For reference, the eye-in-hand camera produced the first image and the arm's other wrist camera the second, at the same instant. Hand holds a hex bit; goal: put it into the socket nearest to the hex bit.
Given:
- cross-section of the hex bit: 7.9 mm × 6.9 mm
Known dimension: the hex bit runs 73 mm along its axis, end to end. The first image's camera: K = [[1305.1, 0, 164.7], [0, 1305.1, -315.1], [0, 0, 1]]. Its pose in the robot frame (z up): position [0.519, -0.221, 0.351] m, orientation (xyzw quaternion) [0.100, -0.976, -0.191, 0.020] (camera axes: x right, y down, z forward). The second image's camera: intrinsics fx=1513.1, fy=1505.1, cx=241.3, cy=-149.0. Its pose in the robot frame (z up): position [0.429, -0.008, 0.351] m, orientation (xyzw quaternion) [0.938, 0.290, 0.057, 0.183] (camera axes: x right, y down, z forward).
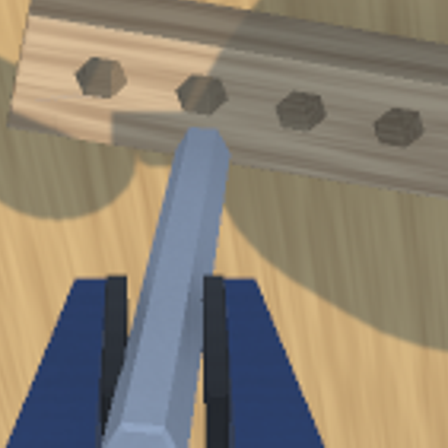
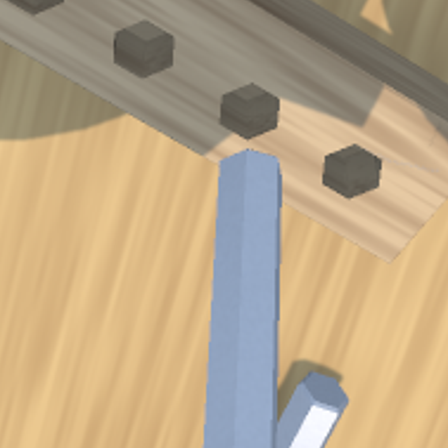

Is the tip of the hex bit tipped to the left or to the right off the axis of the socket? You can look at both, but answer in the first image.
Right
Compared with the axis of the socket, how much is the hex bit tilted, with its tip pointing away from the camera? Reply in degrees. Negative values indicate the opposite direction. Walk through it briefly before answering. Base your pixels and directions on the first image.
If it were straight, the hex bit would be seen about 42° from end-on
It's seen about 22° from end-on
Its rear end leans 42 - 22 = 20° nearer to the camera, so its tip points further from the camera
So: 20
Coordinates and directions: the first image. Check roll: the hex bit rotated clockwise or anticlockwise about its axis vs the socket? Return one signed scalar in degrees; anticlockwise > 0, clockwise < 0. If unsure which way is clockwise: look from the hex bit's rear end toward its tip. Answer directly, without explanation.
12
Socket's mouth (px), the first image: [201, 94]
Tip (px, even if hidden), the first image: [203, 150]
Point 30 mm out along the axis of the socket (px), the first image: [207, 245]
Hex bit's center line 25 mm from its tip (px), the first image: [188, 226]
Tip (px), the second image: [251, 165]
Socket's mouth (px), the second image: [249, 111]
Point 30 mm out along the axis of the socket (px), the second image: [251, 262]
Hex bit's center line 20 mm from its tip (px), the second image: [245, 320]
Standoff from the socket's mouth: 12.0 mm
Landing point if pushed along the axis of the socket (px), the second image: [250, 111]
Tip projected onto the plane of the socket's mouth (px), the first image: [201, 95]
